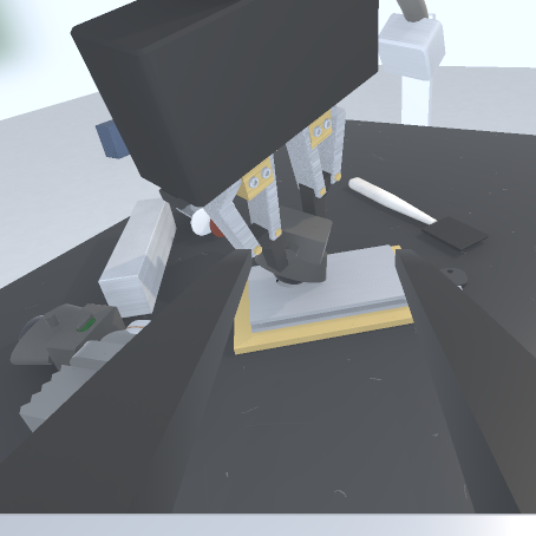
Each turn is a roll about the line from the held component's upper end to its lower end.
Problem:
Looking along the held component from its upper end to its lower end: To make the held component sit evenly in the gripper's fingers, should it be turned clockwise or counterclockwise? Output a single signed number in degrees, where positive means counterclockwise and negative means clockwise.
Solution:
-23

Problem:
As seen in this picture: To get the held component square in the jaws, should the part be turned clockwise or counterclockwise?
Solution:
Clockwise

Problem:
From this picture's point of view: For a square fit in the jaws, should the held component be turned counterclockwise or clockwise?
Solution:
Clockwise

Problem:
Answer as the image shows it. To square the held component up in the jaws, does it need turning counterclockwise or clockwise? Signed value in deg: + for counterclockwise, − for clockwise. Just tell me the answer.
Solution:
-23
